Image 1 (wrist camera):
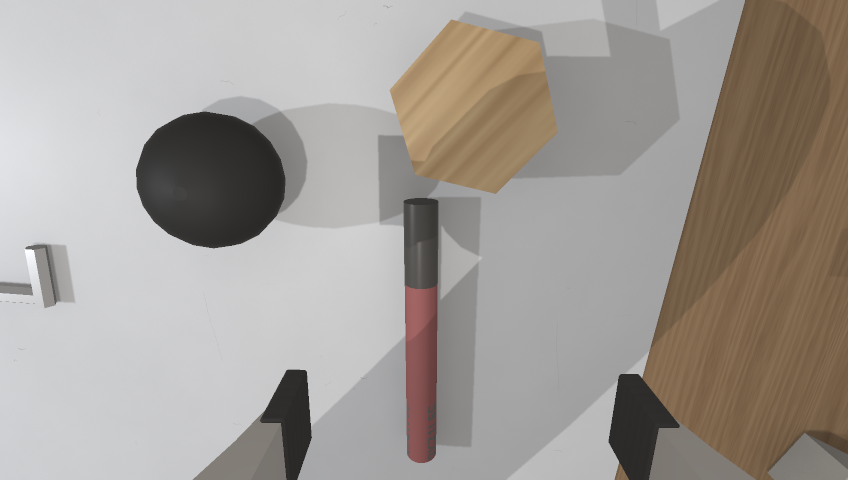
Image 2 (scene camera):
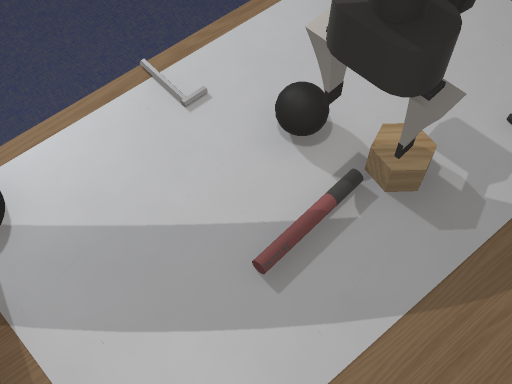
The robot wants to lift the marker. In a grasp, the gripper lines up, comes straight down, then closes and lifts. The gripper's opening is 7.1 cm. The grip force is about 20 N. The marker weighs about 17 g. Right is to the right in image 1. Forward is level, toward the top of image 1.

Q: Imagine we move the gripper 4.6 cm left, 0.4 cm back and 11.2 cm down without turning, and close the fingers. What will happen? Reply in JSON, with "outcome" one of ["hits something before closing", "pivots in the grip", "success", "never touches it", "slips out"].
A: {"outcome": "hits something before closing"}
